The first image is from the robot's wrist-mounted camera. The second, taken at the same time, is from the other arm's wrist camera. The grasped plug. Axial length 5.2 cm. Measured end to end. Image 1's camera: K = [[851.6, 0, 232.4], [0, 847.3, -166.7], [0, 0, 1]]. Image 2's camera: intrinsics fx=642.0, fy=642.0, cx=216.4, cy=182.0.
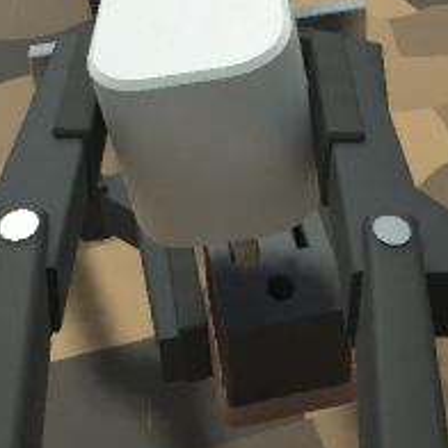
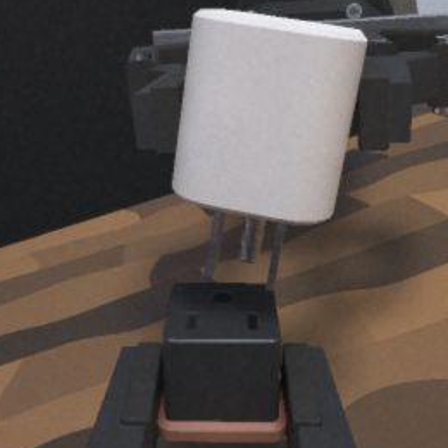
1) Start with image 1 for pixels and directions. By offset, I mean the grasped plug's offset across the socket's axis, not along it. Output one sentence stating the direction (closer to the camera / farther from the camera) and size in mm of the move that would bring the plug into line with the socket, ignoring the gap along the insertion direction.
Move it 0.8 mm farther from the camera.
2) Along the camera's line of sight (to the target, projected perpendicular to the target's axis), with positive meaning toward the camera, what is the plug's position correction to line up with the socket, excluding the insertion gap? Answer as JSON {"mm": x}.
{"mm": -0.8}
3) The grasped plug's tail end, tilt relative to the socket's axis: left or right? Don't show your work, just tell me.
left
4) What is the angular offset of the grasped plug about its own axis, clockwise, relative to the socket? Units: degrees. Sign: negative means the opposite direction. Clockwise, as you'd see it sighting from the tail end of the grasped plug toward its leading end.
10
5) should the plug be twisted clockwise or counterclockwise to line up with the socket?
counterclockwise
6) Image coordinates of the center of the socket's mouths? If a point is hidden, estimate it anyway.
(272, 260)
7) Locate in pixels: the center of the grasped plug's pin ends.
(246, 228)
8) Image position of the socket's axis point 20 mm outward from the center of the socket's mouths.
(269, 180)
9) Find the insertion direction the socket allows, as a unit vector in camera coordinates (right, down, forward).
[0.05, 0.92, 0.38]
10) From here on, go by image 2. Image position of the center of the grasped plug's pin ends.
(244, 269)
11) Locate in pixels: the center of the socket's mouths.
(222, 308)
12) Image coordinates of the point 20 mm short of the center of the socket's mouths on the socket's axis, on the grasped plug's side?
(222, 222)
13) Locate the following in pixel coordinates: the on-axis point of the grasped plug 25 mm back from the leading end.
(262, 157)
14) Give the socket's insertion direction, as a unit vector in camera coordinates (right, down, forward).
[0.00, 0.96, 0.29]
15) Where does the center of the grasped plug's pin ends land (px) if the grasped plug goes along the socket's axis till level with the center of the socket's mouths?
(243, 308)
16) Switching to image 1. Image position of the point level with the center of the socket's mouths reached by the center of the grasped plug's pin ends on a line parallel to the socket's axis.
(248, 265)
